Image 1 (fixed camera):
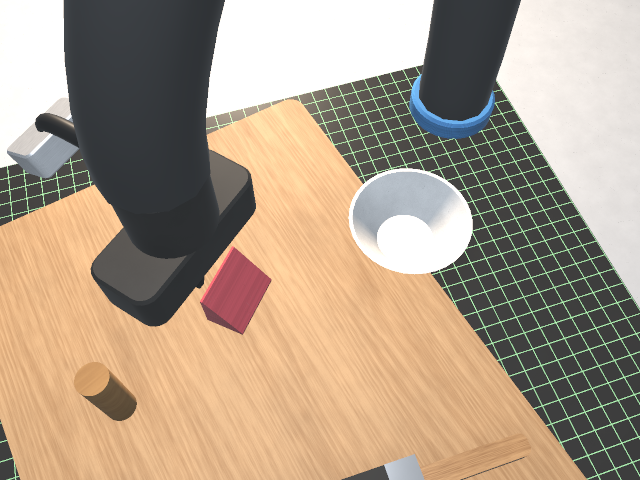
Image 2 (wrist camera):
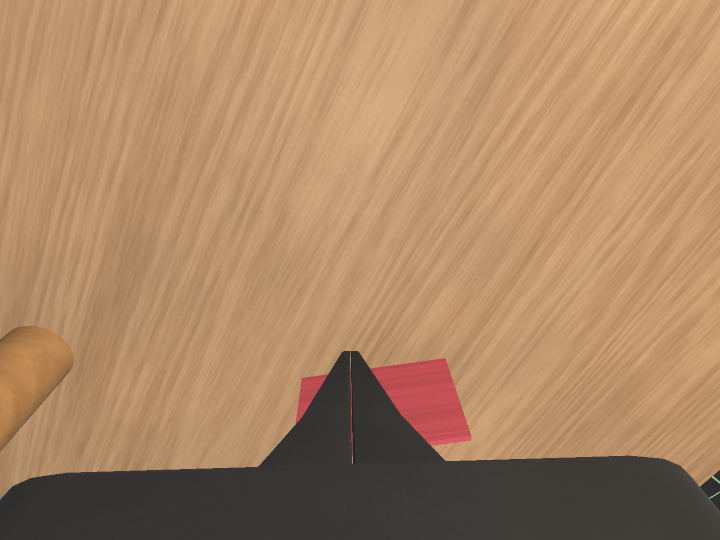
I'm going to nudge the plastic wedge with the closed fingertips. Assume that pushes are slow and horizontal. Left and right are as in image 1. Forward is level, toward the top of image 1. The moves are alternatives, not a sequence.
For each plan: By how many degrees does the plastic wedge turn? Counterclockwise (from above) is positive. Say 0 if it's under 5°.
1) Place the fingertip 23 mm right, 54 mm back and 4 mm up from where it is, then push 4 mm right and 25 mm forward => 0
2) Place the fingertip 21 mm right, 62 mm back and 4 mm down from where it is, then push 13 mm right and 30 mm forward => 8
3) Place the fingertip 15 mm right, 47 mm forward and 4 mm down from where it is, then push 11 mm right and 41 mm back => -8
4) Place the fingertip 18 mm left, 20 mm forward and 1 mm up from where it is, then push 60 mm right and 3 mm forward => -21
